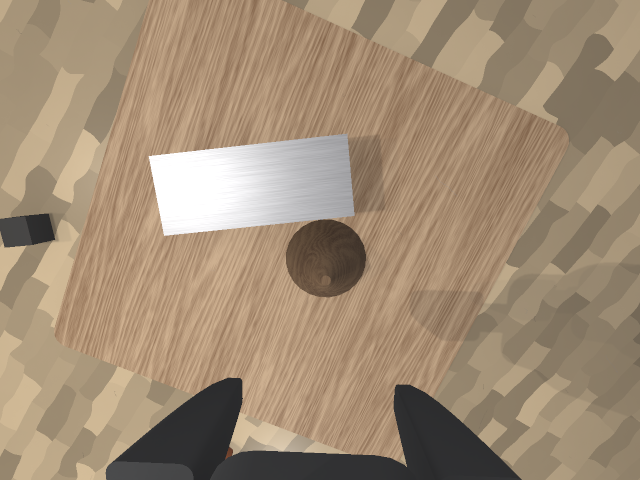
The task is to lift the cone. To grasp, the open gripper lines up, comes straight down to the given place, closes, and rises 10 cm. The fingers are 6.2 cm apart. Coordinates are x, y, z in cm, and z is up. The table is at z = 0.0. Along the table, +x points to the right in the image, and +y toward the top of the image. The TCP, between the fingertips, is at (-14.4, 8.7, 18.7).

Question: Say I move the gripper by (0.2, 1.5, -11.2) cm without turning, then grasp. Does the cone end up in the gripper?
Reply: No.

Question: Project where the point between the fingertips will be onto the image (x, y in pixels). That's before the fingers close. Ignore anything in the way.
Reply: (324, 277)

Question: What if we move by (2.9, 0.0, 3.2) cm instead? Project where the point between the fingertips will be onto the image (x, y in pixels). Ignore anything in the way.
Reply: (407, 458)

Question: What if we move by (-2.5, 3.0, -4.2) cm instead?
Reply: (270, 290)

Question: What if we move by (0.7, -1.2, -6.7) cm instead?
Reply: (331, 341)

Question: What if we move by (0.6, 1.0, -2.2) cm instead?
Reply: (332, 344)
